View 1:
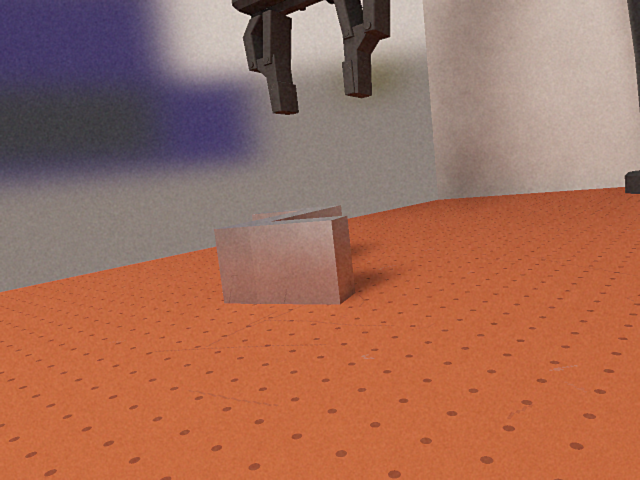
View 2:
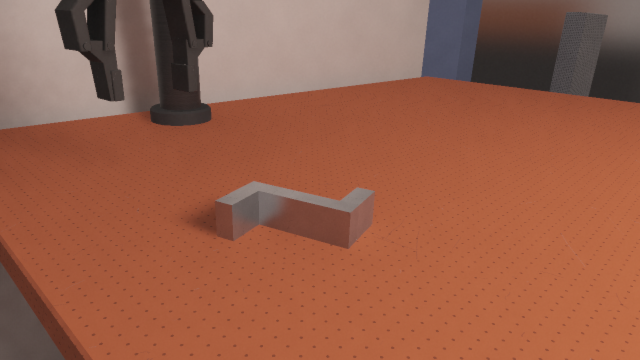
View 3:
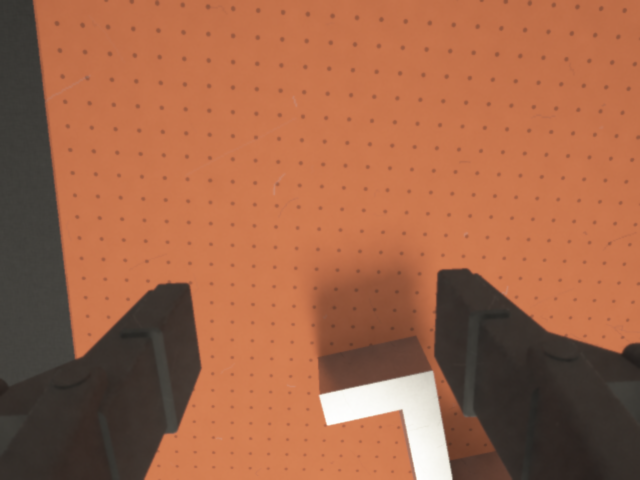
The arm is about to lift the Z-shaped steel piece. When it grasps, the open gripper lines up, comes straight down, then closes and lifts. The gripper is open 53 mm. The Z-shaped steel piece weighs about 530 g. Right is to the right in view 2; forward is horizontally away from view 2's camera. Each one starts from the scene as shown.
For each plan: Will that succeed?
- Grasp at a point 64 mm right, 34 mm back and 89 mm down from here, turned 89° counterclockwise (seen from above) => Yes
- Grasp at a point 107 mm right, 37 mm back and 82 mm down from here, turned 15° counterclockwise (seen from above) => Yes
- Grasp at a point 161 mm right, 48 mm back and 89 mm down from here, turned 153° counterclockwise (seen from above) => No
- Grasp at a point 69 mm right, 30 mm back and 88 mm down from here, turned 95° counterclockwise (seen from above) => Yes
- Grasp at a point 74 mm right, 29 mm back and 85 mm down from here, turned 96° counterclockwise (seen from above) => Yes
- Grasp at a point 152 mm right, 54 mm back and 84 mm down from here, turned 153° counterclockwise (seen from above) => No
